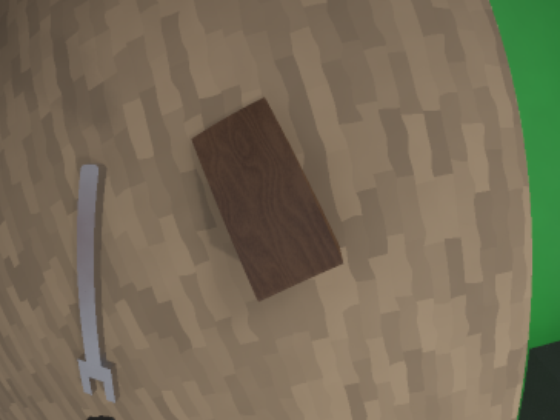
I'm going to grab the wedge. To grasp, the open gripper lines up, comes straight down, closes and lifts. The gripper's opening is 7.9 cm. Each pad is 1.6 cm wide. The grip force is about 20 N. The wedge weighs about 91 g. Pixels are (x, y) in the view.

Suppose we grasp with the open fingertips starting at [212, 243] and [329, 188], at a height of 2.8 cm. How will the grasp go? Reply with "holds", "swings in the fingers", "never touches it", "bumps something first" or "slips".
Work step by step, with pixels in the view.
Way in: clear.
The fingers overlap it by 0.4 cm from their tips.
Width at the pads: 5.5 cm
Once gripped, the pads press on it head-on.
Weight: about 91 g
Center of mass: [273, 213], 0.1 cm horizontally from the middle of where it's gripped
The pads can hold that.
Answer: holds
